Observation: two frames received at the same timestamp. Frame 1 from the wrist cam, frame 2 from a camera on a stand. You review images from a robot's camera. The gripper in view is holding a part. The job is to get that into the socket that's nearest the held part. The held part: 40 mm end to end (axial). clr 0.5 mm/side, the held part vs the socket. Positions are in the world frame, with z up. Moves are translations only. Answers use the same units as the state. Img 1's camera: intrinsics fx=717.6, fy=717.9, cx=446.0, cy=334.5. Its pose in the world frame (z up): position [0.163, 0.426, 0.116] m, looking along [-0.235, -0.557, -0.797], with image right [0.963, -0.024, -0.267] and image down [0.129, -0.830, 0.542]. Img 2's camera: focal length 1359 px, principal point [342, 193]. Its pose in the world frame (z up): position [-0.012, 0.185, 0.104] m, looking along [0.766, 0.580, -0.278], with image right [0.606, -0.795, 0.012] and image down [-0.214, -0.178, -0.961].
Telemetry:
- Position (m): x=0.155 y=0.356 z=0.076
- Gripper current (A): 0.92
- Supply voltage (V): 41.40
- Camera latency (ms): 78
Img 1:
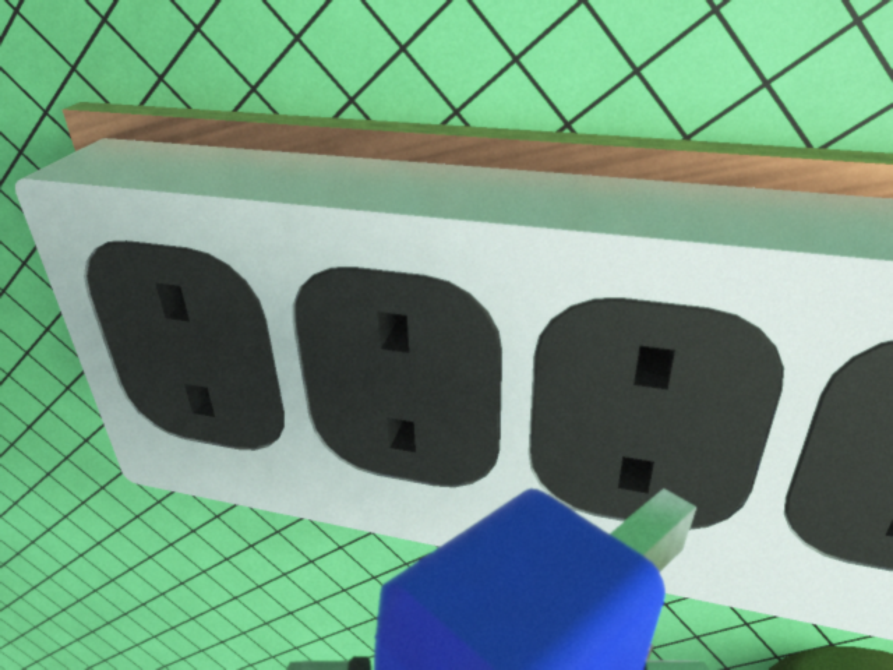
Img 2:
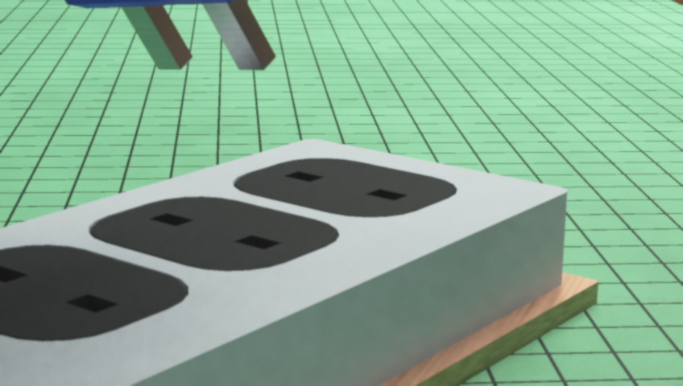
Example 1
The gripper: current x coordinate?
0.155

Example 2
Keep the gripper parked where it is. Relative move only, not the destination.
x=0.000 y=0.000 z=0.000

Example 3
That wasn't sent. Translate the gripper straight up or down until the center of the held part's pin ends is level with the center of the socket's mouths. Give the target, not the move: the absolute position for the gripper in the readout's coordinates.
x=0.155 y=0.356 z=0.045
